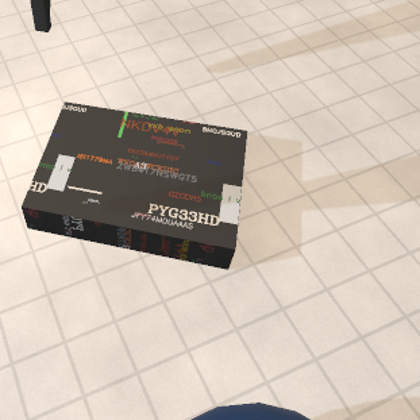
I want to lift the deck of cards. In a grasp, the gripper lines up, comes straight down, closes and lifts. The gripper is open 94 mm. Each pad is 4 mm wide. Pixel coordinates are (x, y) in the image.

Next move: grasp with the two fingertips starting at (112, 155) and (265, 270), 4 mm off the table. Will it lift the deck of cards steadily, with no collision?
No.
